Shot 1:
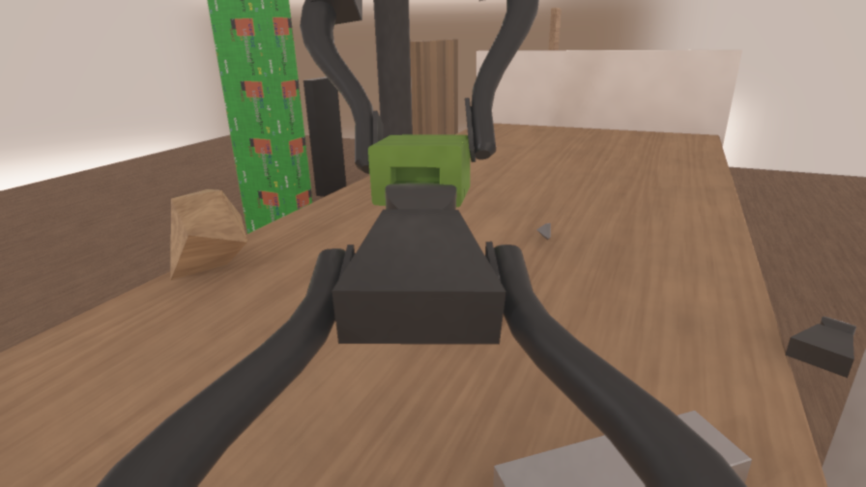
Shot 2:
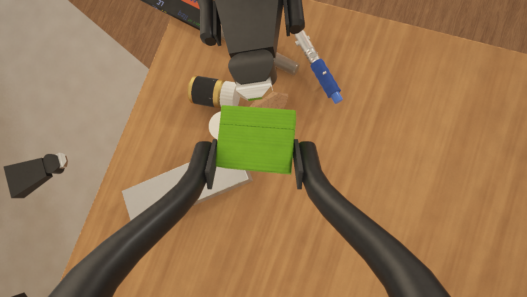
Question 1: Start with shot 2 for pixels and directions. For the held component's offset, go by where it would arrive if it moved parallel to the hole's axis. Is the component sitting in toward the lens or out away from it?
out

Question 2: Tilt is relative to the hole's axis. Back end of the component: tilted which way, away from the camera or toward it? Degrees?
Away from the camera, 15°

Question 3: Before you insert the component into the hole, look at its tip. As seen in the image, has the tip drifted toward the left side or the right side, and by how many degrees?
The right side, 8 degrees

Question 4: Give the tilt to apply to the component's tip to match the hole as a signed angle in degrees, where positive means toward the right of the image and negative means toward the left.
-8°

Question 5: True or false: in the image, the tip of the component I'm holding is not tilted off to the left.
True

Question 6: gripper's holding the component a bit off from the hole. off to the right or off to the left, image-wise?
to the left

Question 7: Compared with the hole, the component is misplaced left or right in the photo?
Left
